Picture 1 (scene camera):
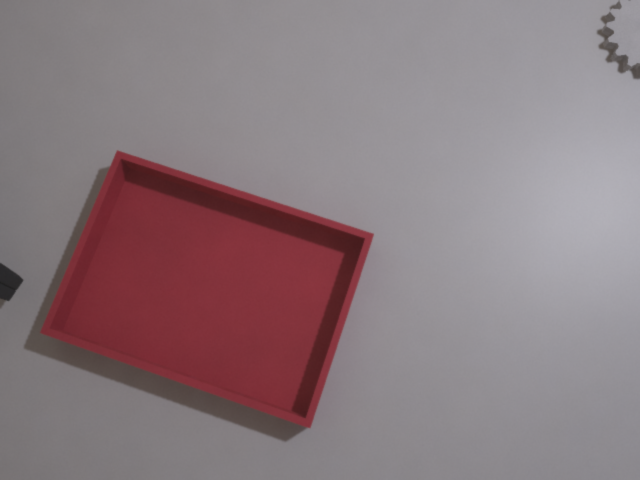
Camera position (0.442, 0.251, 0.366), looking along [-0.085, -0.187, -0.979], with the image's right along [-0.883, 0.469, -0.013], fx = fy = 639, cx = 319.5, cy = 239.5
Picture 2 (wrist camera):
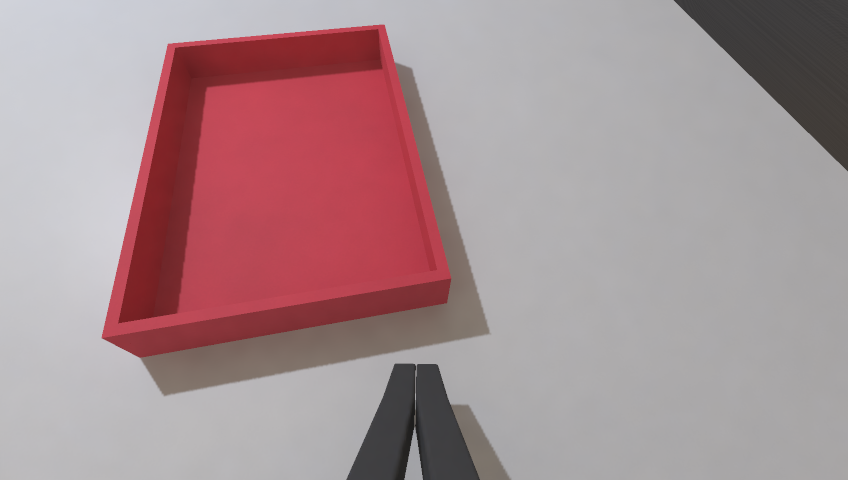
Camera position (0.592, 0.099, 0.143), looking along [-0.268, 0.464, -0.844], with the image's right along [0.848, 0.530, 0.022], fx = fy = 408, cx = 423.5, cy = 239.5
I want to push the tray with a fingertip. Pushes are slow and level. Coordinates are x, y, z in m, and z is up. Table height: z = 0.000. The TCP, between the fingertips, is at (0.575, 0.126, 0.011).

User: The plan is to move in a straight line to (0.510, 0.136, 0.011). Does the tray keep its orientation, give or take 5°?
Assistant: No

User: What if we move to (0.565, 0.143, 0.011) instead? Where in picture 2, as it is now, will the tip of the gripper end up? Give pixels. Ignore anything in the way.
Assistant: (414, 320)
